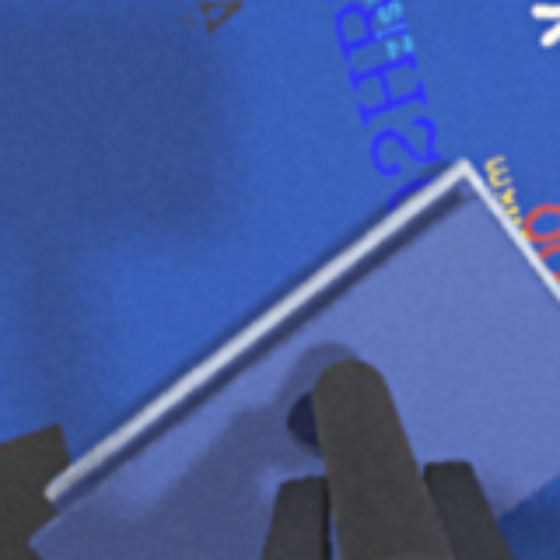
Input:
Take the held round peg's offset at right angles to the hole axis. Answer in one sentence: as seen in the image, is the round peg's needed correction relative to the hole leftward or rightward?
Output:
Its needed correction is leftward.
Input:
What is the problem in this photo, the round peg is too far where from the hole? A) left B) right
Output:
B
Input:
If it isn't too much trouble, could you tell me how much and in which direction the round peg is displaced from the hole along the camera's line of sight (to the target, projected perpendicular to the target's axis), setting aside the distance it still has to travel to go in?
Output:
13.2 mm toward the camera
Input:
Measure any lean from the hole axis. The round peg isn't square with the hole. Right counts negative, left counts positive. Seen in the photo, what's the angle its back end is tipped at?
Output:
-4.4°
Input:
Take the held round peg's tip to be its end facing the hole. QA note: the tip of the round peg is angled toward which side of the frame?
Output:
Left
